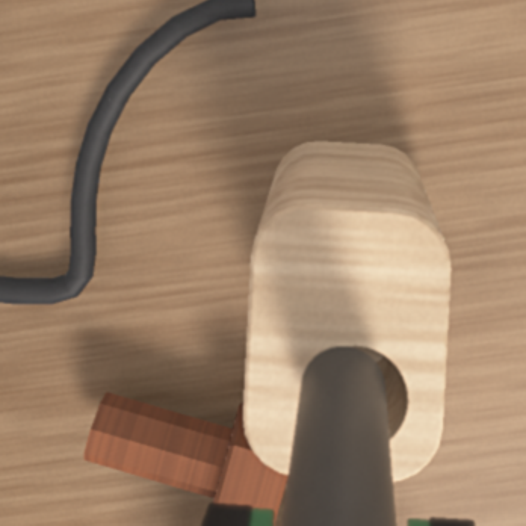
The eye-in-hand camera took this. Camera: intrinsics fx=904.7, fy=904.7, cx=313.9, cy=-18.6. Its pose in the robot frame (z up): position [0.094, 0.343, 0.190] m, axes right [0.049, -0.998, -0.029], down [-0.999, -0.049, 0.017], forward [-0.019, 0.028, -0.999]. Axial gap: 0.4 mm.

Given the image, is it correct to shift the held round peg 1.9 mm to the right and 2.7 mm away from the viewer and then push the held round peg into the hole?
Not yet. Swing the held round peg's tail end 2° away from the viewer, pivoting on its tip. Then make that move, and guide it straight in.

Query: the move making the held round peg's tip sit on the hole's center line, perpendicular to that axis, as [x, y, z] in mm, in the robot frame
[-2.6, -2.1, 0.0]

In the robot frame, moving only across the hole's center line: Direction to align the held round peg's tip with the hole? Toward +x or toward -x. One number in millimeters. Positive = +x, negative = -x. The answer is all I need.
-2.6

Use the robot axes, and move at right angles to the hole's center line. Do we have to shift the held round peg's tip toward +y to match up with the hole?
no
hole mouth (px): [354, 399]
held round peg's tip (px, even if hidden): [343, 385]
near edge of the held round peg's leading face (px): [342, 351]
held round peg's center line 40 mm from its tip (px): [339, 514]
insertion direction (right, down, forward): [0.03, -0.02, 1.00]
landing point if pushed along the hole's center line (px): [343, 384]
